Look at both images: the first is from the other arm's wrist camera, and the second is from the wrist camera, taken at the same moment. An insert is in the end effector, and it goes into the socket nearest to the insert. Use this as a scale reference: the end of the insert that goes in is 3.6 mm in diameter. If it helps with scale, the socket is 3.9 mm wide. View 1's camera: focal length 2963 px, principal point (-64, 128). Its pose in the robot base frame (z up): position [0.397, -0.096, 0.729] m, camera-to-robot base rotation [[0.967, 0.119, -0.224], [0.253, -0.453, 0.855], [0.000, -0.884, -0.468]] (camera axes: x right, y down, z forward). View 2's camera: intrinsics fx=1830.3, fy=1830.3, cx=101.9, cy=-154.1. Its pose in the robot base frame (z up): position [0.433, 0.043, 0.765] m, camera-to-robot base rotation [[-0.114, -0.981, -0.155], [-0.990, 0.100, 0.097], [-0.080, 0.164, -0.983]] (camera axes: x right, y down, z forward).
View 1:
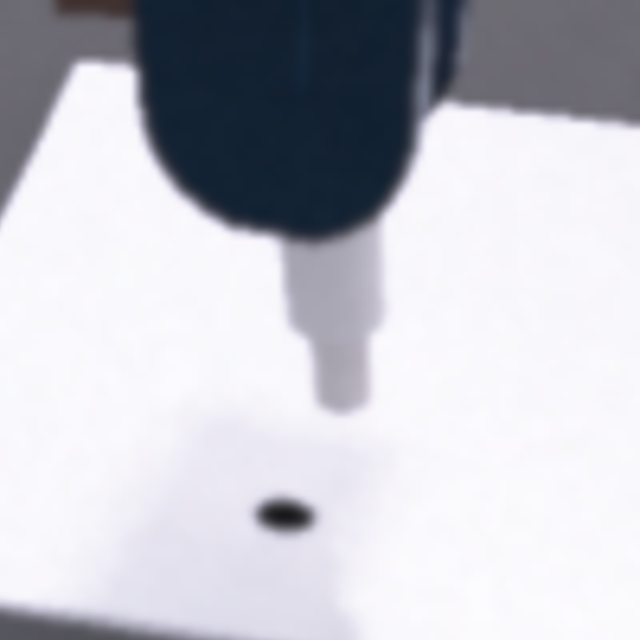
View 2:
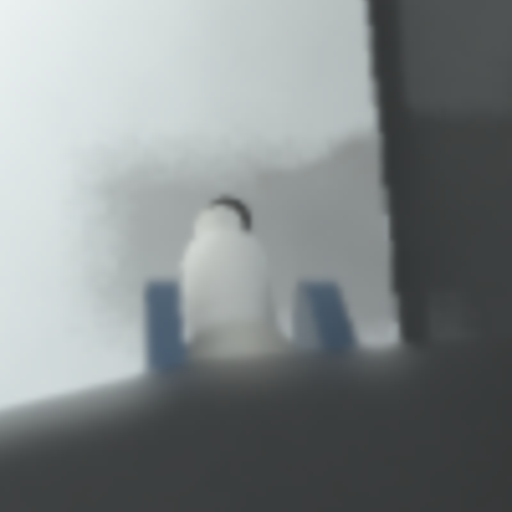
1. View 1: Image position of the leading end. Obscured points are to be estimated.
(343, 398)

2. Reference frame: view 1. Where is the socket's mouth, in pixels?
(285, 515)

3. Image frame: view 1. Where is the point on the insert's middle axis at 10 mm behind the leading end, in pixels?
(332, 254)

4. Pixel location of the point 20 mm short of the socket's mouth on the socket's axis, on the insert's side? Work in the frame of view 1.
(304, 224)

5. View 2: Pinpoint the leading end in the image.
(219, 226)

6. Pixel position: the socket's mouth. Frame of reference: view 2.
(227, 220)

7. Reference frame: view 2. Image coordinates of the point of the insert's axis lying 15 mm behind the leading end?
(233, 333)

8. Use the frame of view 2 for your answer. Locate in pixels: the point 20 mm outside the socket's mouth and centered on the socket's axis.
(223, 327)

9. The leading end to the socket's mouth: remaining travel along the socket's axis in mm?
9 mm

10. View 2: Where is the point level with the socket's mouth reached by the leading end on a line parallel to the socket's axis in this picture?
(221, 185)

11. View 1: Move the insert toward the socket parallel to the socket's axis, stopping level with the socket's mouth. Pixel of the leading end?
(334, 520)

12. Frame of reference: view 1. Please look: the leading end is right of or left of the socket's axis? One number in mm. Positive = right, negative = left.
3

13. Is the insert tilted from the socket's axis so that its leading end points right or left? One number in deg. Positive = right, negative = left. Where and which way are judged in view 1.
7

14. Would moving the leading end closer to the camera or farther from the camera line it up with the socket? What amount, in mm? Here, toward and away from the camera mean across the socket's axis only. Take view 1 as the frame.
0 mm

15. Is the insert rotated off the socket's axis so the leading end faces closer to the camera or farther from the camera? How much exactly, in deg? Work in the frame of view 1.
Farther, 3°

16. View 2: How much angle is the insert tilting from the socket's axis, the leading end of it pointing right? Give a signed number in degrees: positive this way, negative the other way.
-5

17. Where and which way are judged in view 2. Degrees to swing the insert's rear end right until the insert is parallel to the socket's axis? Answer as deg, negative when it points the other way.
-5
